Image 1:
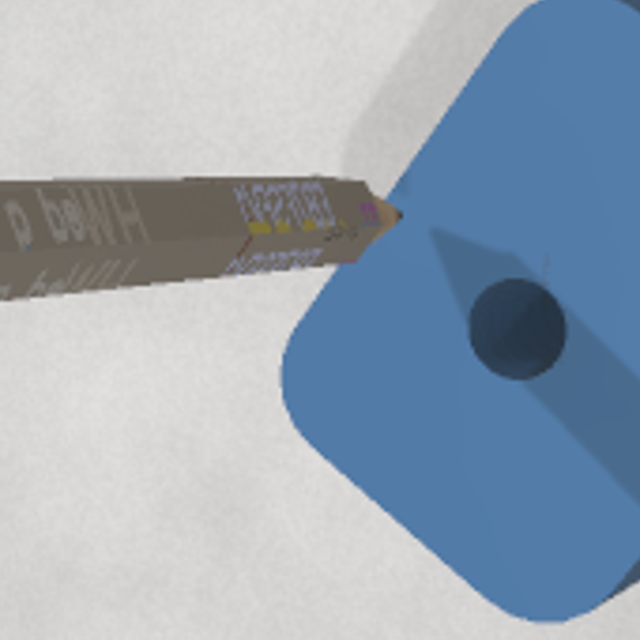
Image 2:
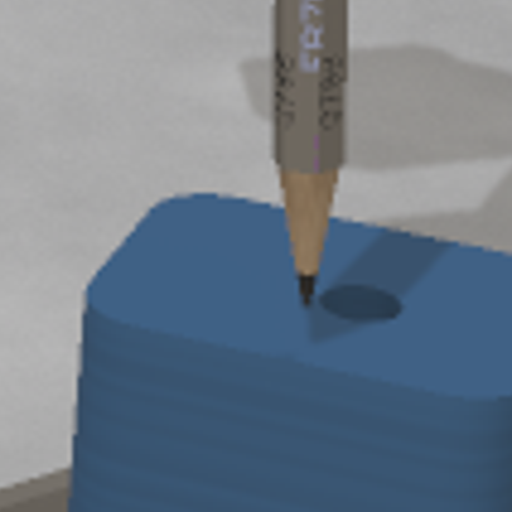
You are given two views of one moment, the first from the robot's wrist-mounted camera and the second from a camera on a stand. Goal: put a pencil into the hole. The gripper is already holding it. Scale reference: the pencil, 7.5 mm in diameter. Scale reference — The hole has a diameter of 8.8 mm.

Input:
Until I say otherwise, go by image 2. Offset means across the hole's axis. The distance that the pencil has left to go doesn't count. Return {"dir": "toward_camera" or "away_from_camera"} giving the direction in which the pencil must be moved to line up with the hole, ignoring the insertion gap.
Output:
{"dir": "away_from_camera"}
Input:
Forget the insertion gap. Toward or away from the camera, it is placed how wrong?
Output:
Too much toward the camera
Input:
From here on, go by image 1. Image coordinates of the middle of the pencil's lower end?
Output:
(399, 215)
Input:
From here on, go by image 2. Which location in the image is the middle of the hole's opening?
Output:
(361, 303)
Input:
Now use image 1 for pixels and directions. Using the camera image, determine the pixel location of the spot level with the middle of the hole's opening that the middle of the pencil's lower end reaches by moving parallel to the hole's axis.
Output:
(421, 211)
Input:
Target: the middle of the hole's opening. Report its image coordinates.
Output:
(516, 329)
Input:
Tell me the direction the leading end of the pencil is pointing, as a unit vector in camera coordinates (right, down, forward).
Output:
[0.48, -0.07, 0.87]
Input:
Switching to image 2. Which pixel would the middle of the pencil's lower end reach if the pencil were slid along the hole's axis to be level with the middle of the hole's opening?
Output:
(302, 347)
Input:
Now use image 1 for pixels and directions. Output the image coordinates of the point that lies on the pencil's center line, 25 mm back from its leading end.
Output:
(297, 221)
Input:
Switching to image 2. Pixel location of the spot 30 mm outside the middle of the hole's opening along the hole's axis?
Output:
(391, 39)
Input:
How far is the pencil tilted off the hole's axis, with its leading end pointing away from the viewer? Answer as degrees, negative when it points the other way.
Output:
-3
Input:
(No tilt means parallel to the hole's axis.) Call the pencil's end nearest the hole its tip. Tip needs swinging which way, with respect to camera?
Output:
Away from the camera.
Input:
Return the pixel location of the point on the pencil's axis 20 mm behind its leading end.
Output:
(309, 119)
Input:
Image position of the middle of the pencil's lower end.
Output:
(306, 305)
